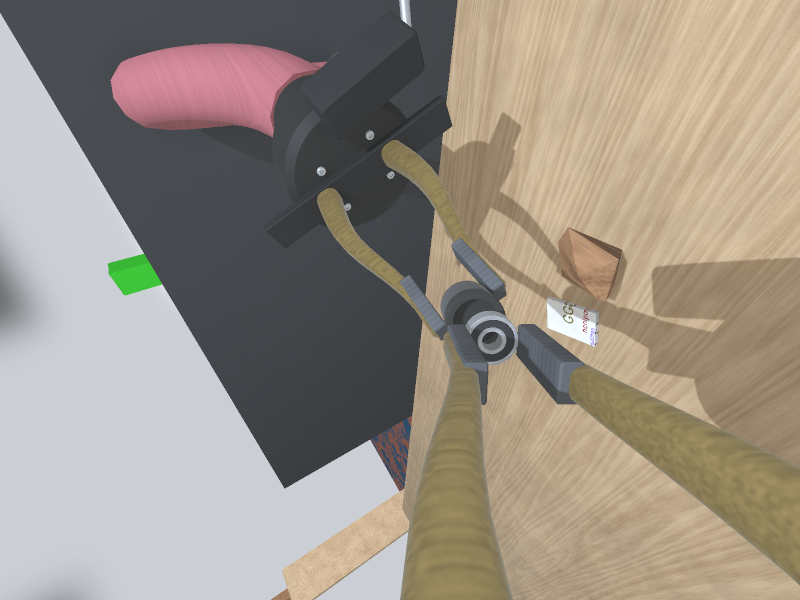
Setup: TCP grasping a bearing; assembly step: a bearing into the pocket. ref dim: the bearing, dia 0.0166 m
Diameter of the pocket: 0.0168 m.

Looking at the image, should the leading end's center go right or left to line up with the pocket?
Left
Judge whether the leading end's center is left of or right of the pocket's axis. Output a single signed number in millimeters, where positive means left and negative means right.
-1.8
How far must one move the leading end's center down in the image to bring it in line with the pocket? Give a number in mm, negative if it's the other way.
-0.9
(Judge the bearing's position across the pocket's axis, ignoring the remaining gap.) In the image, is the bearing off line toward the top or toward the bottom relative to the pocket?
Toward the bottom
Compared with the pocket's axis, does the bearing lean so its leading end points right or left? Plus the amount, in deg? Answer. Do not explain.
Right, 1 degree
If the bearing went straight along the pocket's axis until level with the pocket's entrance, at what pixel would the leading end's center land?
(481, 323)
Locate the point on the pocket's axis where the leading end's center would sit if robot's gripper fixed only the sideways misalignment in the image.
(483, 332)
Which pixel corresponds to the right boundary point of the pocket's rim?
(499, 321)
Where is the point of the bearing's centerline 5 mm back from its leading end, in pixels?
(491, 340)
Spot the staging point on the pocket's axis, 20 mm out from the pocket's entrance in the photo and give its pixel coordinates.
(488, 340)
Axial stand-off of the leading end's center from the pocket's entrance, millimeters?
12.1 mm
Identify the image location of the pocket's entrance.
(476, 321)
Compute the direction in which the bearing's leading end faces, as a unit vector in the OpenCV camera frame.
[0.04, -0.25, 0.97]
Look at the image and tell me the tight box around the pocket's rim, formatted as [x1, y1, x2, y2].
[452, 298, 499, 343]
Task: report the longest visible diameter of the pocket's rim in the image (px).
47 px
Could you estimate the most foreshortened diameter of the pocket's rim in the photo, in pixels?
44 px
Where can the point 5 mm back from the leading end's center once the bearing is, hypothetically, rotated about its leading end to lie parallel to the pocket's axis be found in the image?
(491, 340)
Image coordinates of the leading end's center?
(488, 334)
